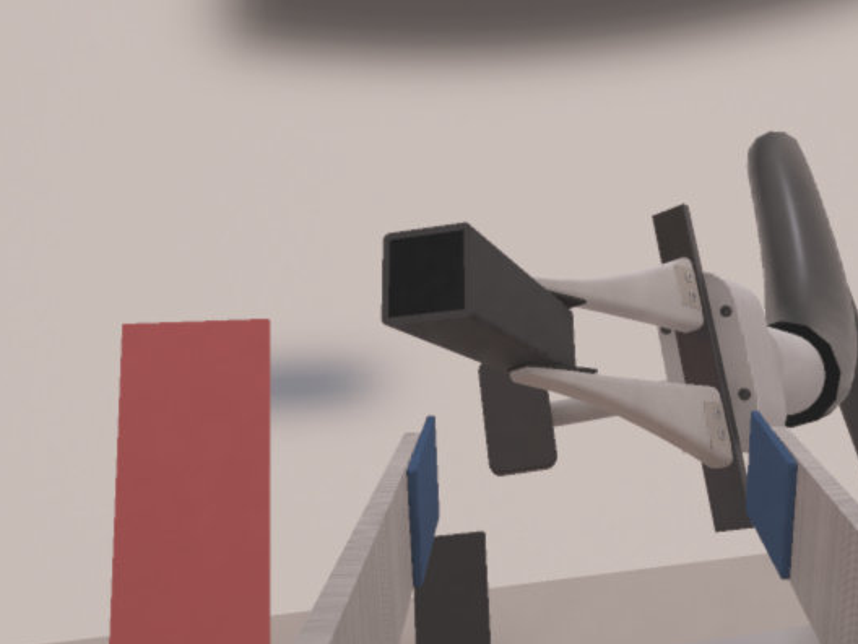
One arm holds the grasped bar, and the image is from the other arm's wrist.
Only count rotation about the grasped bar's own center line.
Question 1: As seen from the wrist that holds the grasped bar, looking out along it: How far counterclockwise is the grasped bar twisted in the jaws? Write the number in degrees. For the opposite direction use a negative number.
6
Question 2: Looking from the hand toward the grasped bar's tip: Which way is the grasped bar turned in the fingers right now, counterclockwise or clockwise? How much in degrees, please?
counterclockwise, 6°
